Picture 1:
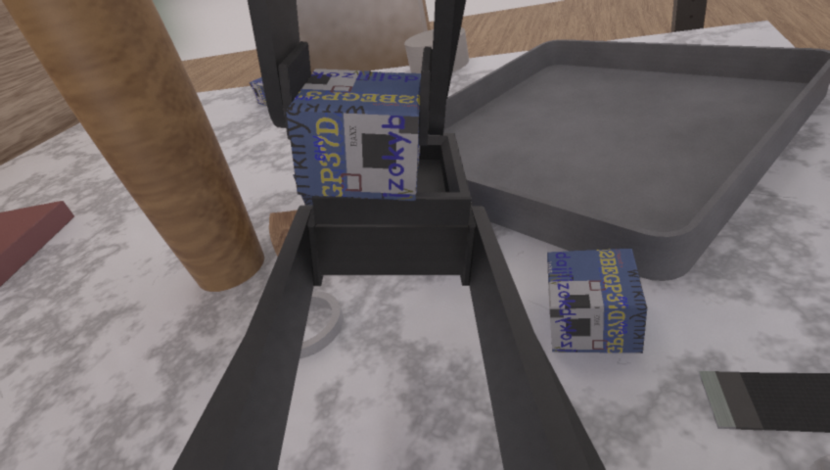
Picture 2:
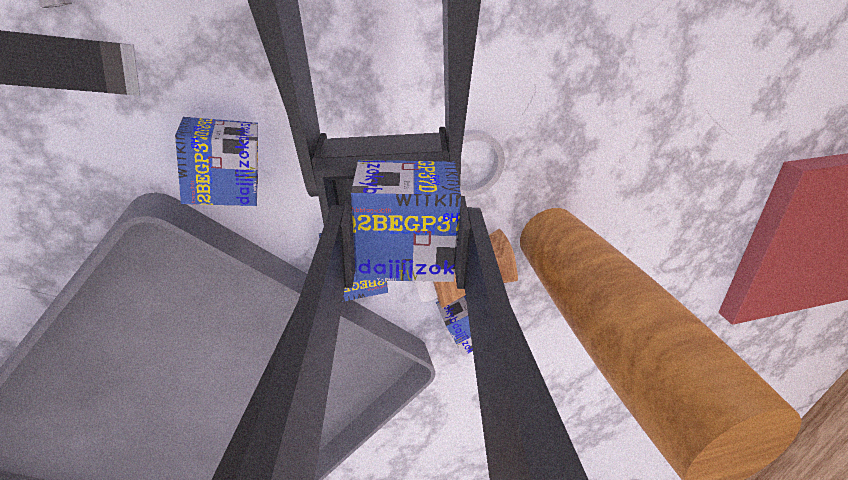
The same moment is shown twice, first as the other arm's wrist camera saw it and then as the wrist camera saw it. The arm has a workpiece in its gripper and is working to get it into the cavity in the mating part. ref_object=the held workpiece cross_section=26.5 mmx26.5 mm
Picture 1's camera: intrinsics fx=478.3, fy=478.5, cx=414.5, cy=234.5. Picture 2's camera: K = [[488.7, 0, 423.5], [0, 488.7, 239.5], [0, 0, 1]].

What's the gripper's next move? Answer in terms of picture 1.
Twist the workpiece 5° anticlockwise, as seen from its back end. Shift the workpiece 7.2 mm to the right and 6.4 mm further from the camera. Then slide it straight in.
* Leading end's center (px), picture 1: (364, 171)
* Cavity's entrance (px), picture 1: (392, 160)
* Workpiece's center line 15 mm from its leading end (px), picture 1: (361, 112)
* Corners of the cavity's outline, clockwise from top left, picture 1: (343, 137), (441, 138), (450, 188), (333, 187)
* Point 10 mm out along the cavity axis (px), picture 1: (392, 123)
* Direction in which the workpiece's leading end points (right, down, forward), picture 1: [-0.03, 0.81, 0.59]
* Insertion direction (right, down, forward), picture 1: [-0.03, 0.81, 0.59]
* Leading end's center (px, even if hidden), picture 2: (406, 202)
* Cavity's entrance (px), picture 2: (384, 222)
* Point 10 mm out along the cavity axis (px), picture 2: (382, 240)
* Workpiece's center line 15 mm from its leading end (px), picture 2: (405, 229)
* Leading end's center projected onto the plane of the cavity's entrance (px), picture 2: (406, 201)
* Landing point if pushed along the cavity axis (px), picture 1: (364, 172)
